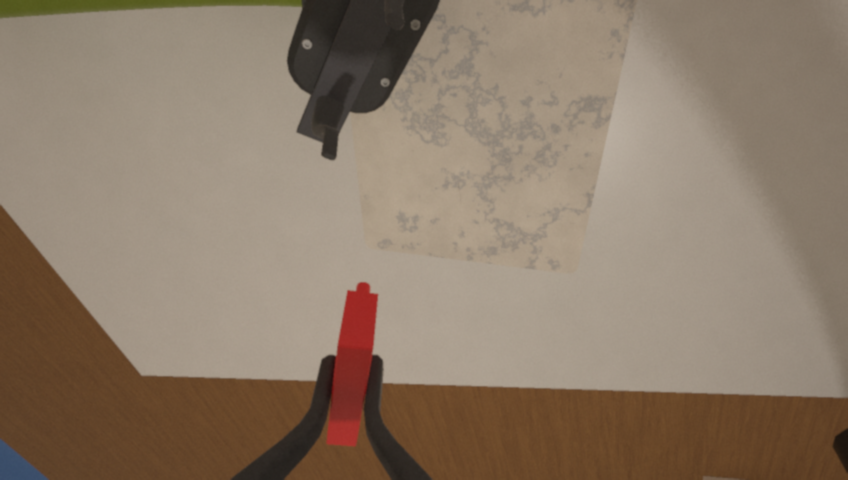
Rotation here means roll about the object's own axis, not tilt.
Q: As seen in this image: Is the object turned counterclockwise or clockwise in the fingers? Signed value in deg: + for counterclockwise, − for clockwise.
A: -10.5

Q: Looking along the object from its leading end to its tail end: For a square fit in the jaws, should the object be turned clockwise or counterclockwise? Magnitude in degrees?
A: Clockwise, 10.5°

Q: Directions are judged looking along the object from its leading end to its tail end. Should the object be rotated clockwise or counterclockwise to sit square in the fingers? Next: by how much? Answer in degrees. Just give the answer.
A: Clockwise, 10.5°
